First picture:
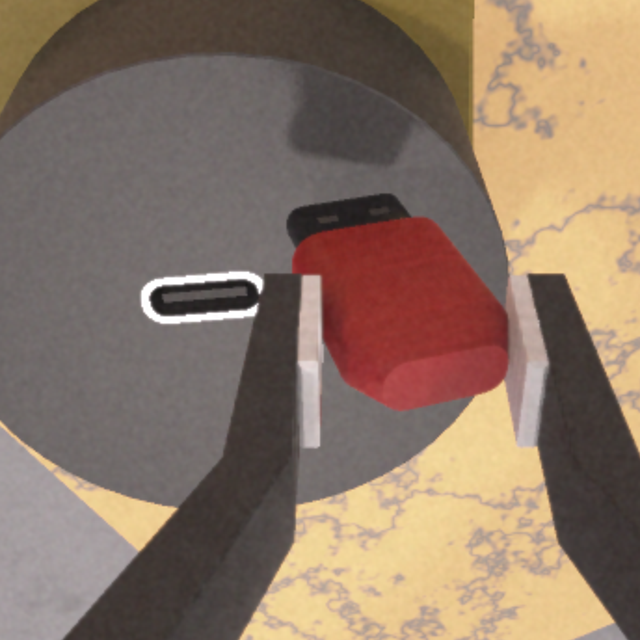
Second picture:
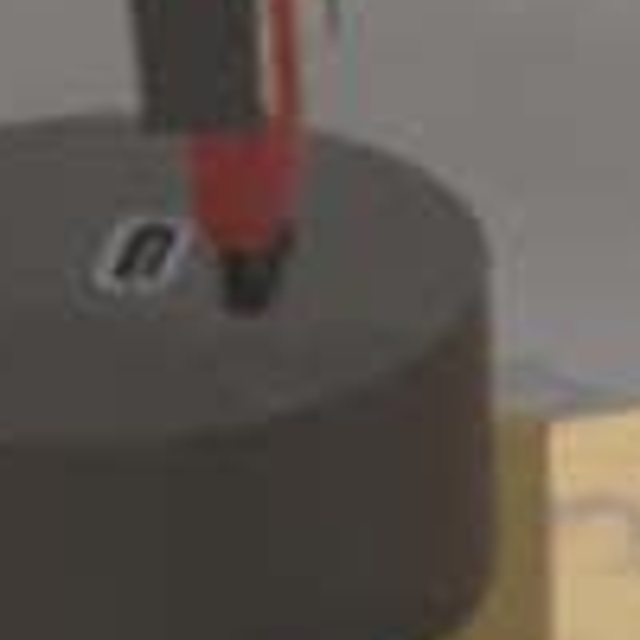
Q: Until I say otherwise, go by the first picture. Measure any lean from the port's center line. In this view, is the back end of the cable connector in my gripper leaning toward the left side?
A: No
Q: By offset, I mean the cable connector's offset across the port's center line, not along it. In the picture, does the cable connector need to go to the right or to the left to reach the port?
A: It needs to go to the left.
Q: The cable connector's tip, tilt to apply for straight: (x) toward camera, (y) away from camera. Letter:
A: x
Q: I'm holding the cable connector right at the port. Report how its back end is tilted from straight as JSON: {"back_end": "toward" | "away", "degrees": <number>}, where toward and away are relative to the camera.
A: {"back_end": "toward", "degrees": 3}
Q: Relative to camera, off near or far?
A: Near
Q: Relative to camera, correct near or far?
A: Far
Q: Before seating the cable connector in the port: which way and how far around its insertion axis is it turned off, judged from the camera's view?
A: clockwise 4°
